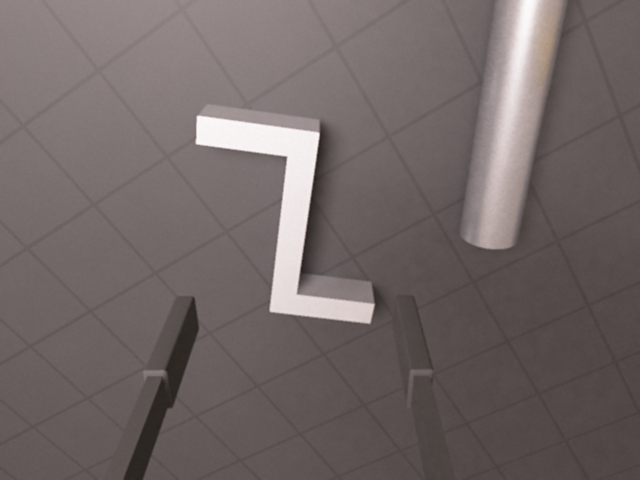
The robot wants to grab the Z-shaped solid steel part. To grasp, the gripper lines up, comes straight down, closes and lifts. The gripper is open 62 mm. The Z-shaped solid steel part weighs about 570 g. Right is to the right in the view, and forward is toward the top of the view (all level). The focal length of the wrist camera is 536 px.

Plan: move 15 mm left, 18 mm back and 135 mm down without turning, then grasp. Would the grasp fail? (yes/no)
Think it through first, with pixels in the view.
Open fingertips: [224, 196] and [336, 195]
Their height above the table: 14 mm
Way in: clear.
The fingers overlap it by 11 mm from their tips.
Width at the pads: 14 mm
Once gripped, the pads press on it head-on.
Weight: about 570 g
Center of mass: [293, 220], 16 mm horizontally from the middle of where it's gripped
The pads can hold that.
Answer: no

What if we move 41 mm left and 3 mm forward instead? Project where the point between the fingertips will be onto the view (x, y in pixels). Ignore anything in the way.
[164, 303]

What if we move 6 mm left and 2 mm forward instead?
[275, 307]

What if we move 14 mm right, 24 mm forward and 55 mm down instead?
[337, 176]

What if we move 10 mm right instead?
[327, 312]

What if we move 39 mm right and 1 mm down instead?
[416, 311]

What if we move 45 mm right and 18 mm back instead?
[432, 357]

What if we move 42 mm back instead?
[297, 410]

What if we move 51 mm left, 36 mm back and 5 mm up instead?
[146, 405]
